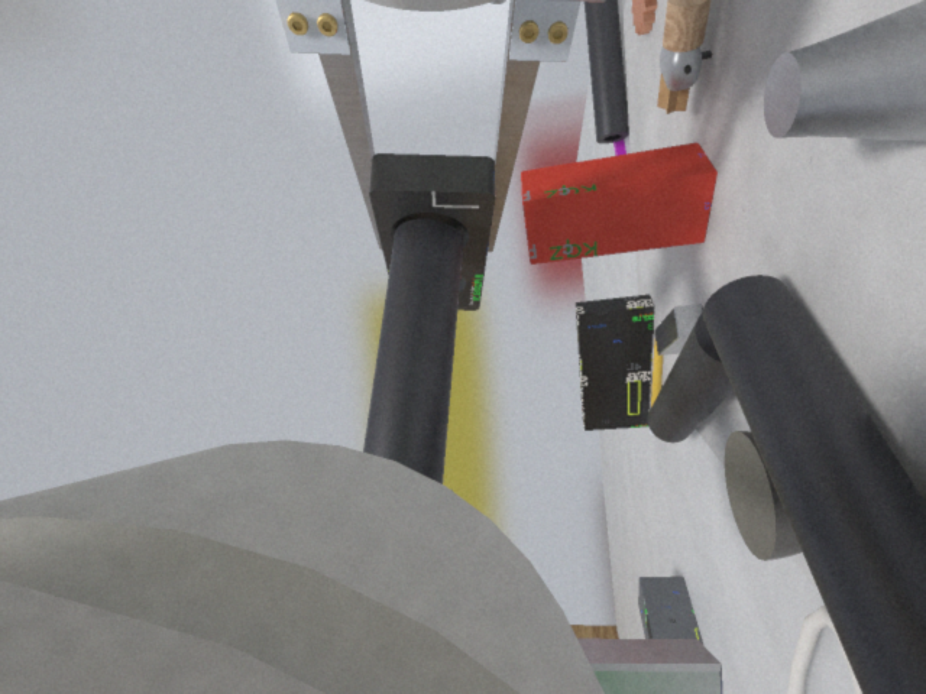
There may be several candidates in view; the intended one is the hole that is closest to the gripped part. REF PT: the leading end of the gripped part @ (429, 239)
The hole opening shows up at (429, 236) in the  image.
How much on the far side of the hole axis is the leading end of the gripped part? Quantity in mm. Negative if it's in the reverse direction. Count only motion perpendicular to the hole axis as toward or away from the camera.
-2.1

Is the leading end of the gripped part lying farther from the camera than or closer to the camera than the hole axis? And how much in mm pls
closer, 2.1 mm

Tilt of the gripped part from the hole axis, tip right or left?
right
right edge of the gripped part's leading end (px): (463, 243)
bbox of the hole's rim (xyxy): [395, 215, 463, 254]
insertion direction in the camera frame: [0.01, -0.94, 0.35]
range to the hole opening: 19.6 cm
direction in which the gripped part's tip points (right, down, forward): [0.07, -0.93, 0.35]
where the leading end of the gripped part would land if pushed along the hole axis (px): (429, 233)
